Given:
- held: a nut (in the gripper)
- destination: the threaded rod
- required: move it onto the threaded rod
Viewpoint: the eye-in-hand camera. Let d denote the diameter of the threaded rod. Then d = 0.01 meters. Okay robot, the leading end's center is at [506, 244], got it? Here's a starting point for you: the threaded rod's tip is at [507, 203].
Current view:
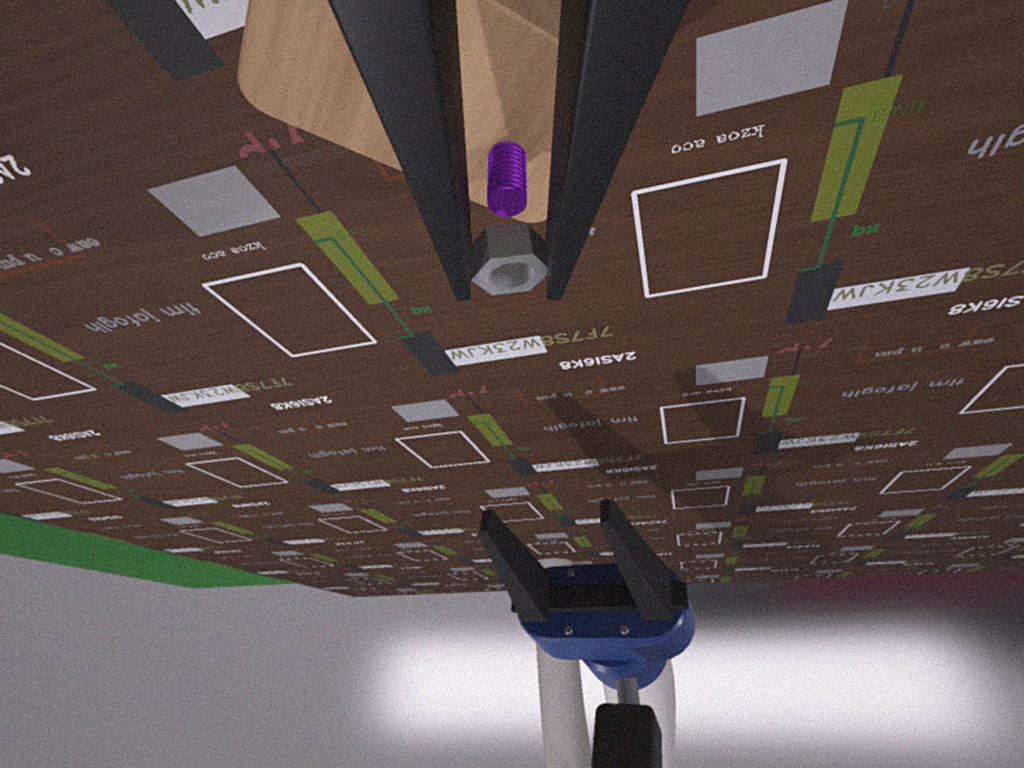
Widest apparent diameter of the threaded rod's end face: 40 px
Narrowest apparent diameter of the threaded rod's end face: 30 px
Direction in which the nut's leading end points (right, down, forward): [-0.14, -0.93, 0.35]
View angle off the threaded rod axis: 44.0°
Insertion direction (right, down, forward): [0.00, -0.87, 0.48]
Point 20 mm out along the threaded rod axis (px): [506, 268]

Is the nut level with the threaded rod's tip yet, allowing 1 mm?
No
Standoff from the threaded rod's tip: 10.3 mm
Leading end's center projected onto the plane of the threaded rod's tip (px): [506, 212]
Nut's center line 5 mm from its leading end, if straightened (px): [506, 260]

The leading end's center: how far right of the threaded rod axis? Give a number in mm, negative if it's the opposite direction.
-0.2

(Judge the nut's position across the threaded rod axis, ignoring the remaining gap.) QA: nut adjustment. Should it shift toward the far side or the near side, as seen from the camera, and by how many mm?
Near side, 2.9 mm

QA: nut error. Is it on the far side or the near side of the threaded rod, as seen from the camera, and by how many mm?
Far side, 2.9 mm

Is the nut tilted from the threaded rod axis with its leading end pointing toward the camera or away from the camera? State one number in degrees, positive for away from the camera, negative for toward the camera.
-8.0

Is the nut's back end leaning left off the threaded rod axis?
No

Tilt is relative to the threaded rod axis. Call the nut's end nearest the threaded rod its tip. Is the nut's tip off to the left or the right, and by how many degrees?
The left, 8.0°
